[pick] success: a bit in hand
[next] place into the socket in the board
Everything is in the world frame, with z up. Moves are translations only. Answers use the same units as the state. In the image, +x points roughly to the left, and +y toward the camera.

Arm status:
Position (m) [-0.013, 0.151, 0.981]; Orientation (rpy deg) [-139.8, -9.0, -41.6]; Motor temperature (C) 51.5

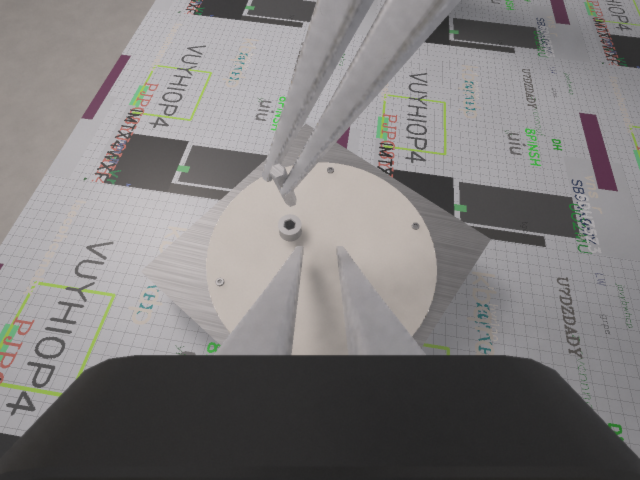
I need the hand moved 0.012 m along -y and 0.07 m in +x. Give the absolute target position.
[0.057, 0.139, 0.981]
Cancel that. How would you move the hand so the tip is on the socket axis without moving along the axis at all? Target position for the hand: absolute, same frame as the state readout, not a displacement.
[-0.011, 0.153, 0.981]
